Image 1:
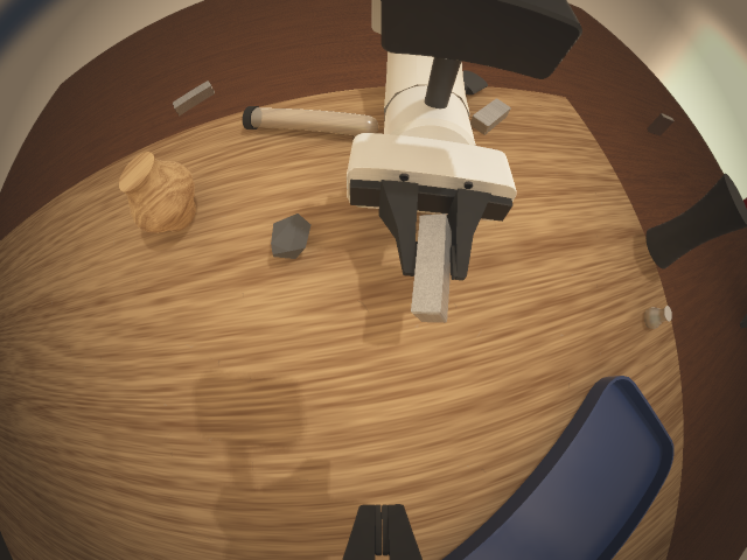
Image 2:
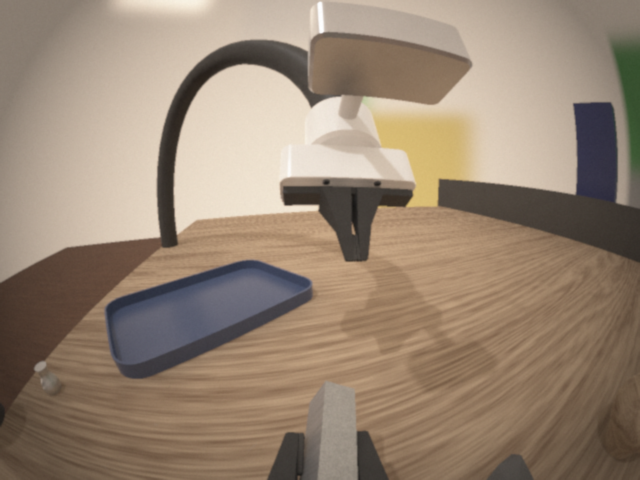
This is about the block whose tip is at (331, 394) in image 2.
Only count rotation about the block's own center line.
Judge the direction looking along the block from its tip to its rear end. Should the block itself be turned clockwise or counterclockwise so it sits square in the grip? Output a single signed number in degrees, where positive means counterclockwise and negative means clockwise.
-24

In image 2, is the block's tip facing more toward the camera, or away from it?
away
